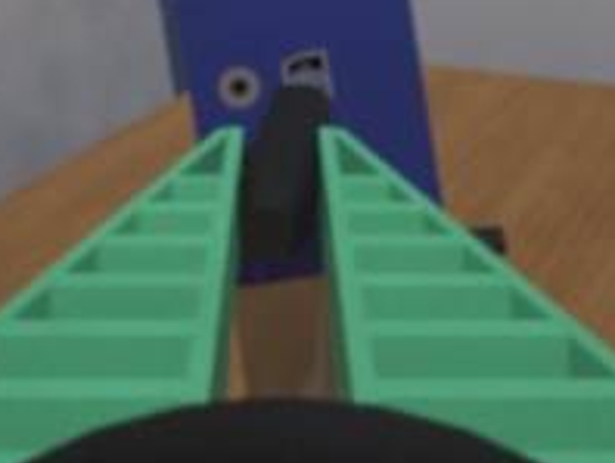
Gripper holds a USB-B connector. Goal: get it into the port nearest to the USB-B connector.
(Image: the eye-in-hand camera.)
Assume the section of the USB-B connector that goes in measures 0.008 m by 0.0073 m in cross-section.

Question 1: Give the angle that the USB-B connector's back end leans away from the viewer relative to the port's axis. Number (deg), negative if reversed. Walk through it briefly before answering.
Tip at [308, 87]
50 mm back along its center line: [267, 233]
If it were straight, that would be at [320, 216]
The difference has a component of 14.6 px away from the viewer
At about 6.73 px/mm, that's 14.6 / 6.73 = 2.2 mm
Its back end leans asin(2.2 / 50) = 3° that way, so its tip points toward the viewer
Answer: 3
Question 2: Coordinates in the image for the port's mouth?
[306, 76]
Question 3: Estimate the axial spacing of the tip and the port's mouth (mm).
5.8
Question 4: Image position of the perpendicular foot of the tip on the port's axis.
[307, 87]
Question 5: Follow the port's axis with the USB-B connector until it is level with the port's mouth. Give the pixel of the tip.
[307, 77]
